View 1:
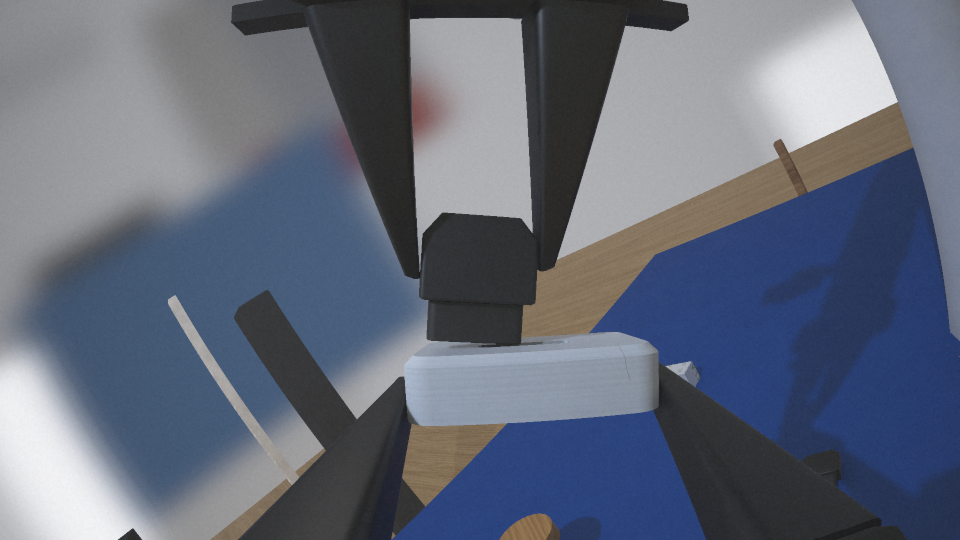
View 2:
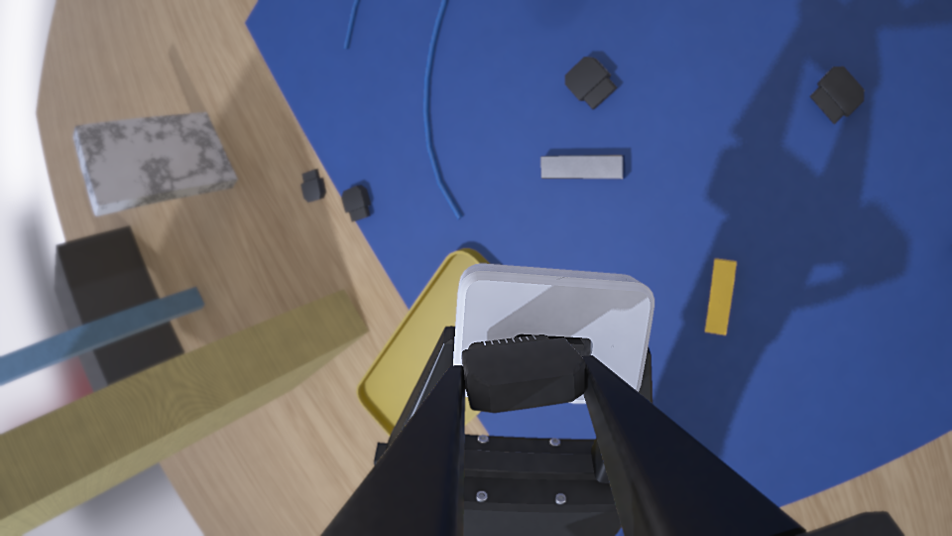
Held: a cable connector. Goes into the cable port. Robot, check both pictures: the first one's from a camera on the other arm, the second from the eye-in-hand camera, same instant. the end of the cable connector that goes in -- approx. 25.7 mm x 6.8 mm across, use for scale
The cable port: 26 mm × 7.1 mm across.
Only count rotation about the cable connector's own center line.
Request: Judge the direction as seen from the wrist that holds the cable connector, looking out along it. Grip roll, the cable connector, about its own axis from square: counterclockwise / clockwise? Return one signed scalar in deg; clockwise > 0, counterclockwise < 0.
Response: -1
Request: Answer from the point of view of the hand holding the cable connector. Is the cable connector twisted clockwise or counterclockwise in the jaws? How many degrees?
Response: counterclockwise, 1°
